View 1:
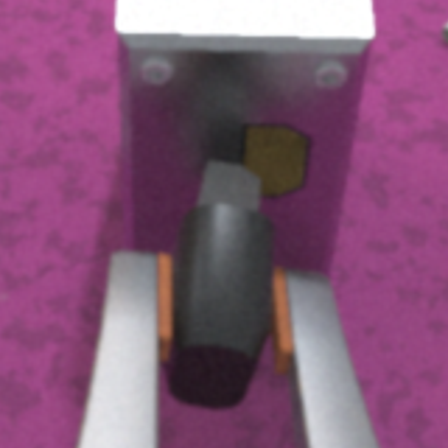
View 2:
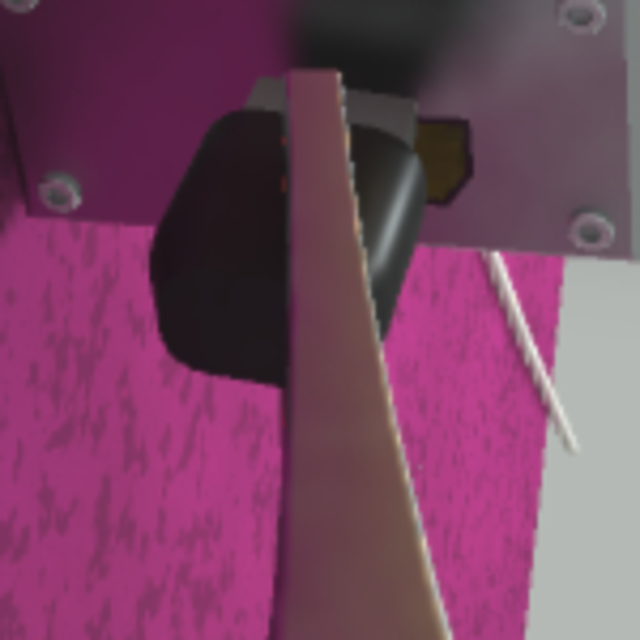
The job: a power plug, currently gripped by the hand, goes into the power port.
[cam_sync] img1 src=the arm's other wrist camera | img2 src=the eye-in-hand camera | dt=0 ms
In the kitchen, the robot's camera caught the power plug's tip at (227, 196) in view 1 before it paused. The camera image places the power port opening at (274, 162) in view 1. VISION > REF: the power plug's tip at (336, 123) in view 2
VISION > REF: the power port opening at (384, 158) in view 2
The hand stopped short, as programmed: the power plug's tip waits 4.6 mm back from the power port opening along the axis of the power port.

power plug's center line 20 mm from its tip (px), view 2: (287, 242)
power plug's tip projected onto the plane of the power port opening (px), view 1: (226, 173)
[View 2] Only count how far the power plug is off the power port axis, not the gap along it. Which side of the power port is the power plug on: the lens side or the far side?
the lens side
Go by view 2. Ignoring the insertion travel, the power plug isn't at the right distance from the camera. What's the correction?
Move it farther from the camera.
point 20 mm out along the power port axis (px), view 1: (278, 268)
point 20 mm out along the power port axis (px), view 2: (337, 289)
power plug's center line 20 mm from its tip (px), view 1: (217, 302)
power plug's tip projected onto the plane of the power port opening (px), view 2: (347, 96)
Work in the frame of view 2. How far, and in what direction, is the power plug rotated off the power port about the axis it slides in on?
8 degrees clockwise
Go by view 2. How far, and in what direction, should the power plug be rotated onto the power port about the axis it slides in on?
8 degrees counterclockwise
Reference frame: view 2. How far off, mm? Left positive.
5.5 mm
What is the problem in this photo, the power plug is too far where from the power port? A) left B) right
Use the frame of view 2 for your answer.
A
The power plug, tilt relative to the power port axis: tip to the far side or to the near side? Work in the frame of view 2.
far side
